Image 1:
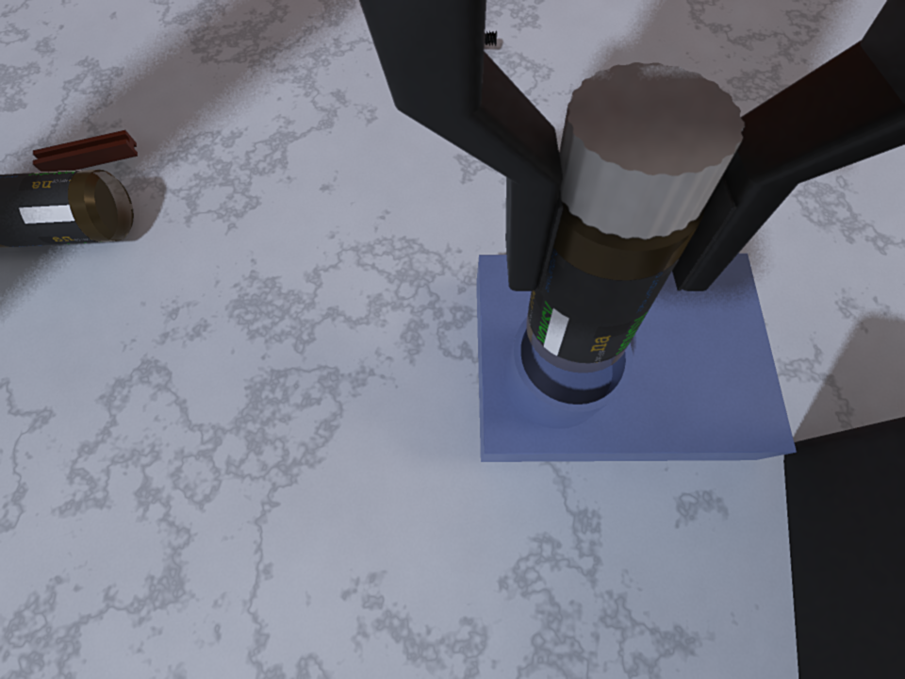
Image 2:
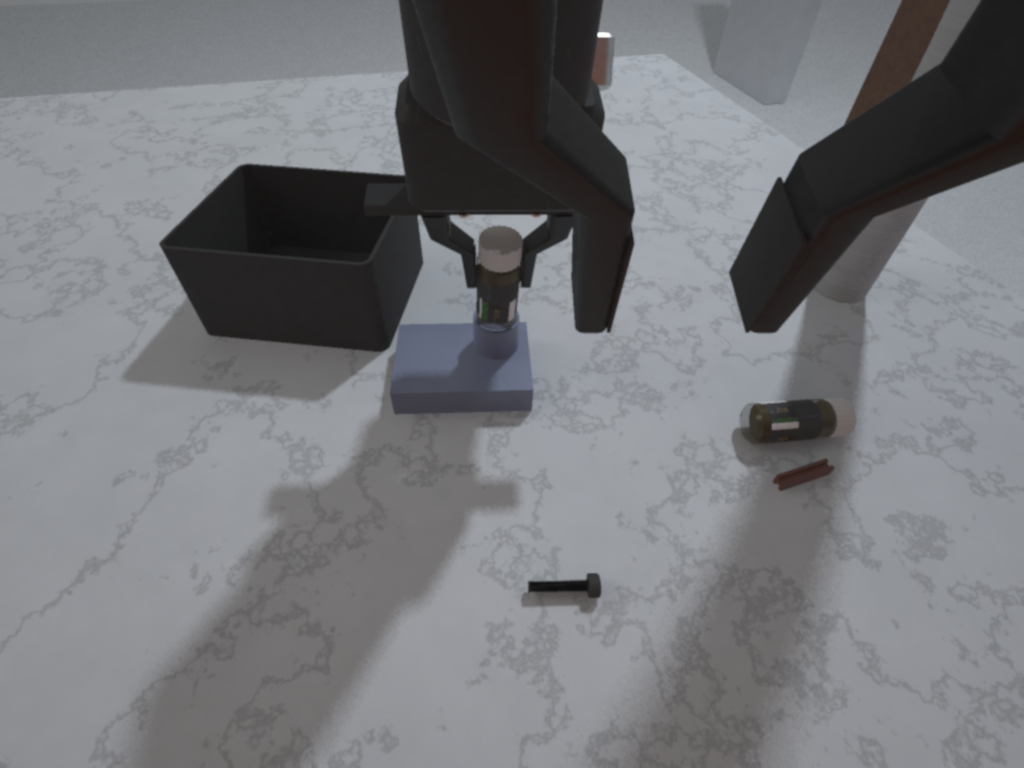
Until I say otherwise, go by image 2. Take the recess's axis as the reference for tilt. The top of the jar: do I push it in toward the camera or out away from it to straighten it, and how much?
Out away from the camera, 8 degrees
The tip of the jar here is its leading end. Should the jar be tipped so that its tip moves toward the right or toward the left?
Its tip should move toward the right.
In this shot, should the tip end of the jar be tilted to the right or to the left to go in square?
It should be tilted to the right.
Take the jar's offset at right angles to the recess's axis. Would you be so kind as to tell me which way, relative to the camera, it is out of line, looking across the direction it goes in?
Toward the camera
